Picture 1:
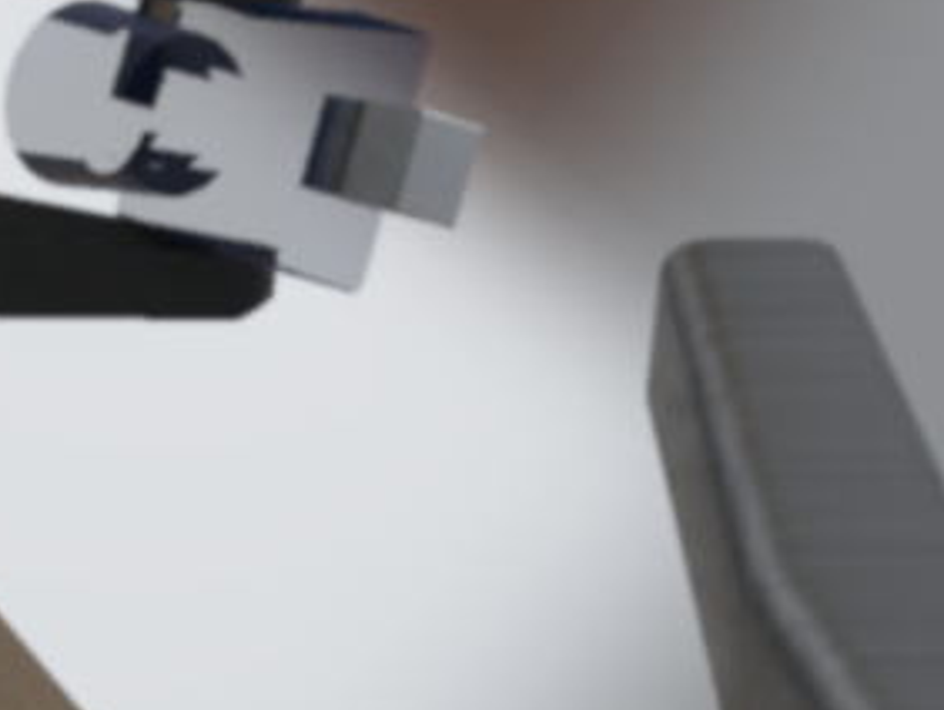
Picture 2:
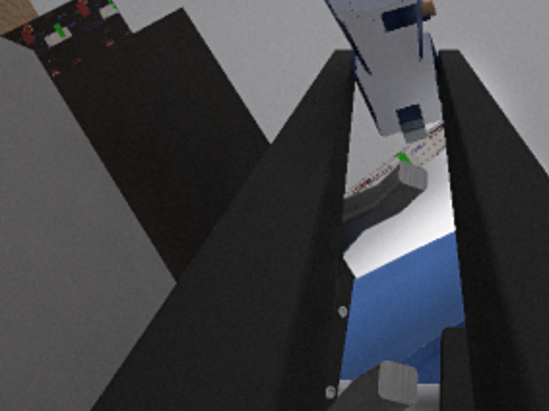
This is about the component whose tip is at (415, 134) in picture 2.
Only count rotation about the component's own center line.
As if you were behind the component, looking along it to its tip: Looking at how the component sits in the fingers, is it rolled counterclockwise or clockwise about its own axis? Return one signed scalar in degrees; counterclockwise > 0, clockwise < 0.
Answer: 14

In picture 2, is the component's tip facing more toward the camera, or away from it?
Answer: away
